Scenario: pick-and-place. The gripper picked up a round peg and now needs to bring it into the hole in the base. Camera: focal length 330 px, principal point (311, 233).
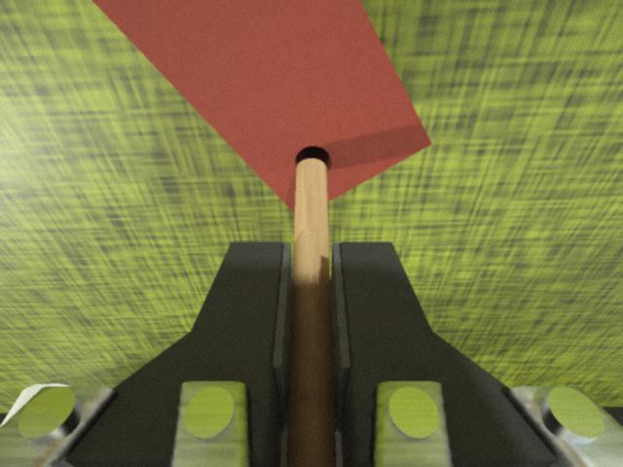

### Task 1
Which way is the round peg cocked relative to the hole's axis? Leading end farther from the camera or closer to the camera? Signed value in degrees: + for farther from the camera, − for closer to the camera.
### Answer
-15

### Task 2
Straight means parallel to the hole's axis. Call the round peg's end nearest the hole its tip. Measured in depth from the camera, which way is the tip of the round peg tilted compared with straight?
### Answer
Toward the camera

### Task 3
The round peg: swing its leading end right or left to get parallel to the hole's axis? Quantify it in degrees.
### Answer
0°
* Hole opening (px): (313, 162)
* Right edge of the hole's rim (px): (331, 162)
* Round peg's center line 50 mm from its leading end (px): (311, 416)
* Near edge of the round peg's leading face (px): (311, 158)
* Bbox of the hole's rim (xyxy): [294, 145, 331, 178]
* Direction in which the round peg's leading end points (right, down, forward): [0.00, -0.84, 0.54]
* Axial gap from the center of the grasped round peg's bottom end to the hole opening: 1.9 mm
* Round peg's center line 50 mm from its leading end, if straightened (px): (310, 390)
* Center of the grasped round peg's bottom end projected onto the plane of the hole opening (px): (311, 163)
